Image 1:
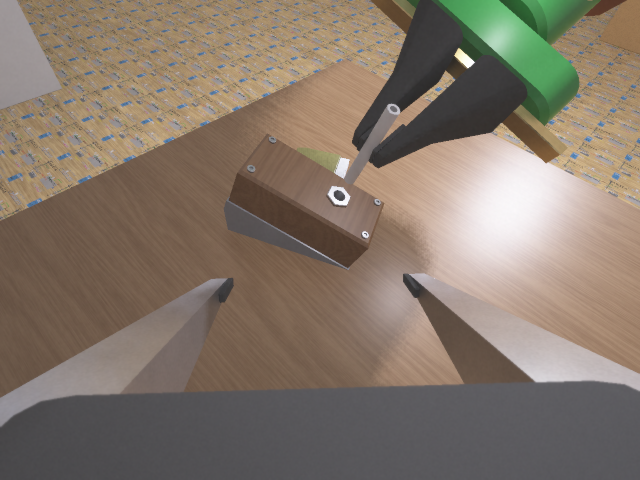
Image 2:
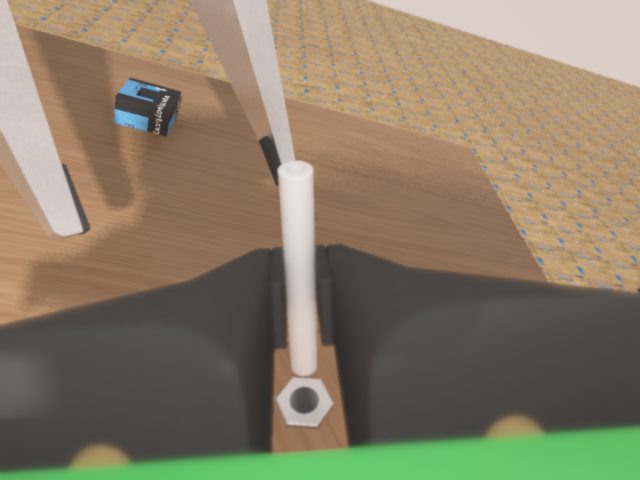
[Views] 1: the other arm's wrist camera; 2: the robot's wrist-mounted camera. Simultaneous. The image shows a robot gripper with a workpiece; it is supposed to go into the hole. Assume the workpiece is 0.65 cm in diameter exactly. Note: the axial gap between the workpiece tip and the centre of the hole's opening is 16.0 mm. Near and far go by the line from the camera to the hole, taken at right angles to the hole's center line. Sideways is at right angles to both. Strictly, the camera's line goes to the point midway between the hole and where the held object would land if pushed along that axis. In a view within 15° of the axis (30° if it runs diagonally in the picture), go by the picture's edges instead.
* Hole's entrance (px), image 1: (339, 195)
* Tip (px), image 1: (349, 179)
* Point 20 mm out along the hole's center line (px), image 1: (354, 175)
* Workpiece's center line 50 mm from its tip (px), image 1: (388, 118)
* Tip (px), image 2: (304, 365)
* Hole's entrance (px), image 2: (304, 399)
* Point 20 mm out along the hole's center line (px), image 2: (301, 359)
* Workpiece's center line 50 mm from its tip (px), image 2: (296, 194)
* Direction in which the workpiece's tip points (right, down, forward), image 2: [0.01, 0.79, 0.61]
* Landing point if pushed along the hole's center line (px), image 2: (306, 397)
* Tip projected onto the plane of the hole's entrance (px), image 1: (337, 195)
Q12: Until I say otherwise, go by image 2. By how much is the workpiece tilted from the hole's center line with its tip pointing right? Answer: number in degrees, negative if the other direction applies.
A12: -1
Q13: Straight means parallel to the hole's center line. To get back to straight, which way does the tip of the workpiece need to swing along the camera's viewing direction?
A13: Away from the camera
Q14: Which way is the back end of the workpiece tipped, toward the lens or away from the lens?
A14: Away from the lens
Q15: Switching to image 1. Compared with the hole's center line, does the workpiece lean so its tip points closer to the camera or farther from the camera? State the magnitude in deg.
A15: Farther, 7°
